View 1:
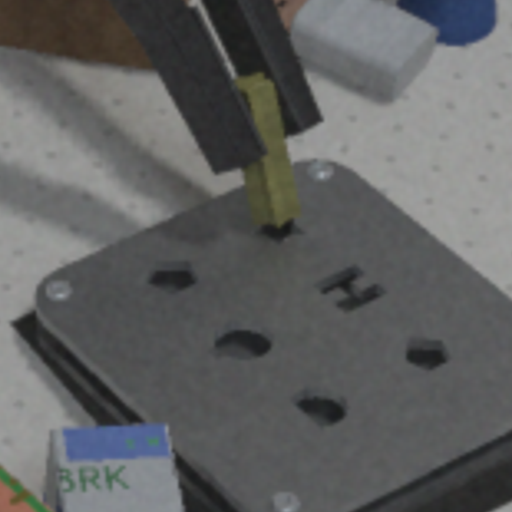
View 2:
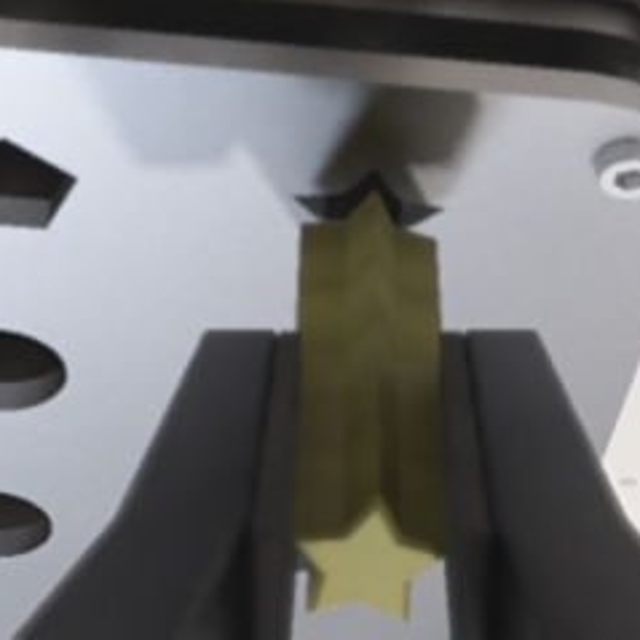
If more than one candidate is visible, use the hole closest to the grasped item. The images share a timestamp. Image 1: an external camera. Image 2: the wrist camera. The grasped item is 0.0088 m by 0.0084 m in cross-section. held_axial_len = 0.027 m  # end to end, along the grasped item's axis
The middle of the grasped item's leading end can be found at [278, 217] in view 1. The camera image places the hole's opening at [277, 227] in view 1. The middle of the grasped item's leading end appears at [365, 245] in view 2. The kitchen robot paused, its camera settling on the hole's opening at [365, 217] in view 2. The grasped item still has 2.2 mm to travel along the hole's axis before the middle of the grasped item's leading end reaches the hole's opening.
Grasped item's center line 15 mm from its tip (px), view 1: [261, 143]
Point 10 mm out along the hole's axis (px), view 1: [279, 183]
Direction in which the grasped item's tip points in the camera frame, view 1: [0.24, 0.89, 0.39]
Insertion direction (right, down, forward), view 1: [0.05, 0.79, 0.61]
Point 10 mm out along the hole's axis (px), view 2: [365, 353]
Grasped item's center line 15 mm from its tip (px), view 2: [366, 406]
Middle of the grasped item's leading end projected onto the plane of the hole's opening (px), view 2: [365, 217]
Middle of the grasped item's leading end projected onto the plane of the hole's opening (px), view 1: [277, 227]
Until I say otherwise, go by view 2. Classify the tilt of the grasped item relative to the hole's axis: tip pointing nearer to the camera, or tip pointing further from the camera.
Further
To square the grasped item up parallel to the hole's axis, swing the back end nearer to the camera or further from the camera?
Further
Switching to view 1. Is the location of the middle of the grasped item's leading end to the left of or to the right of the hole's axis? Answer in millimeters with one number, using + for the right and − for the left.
0
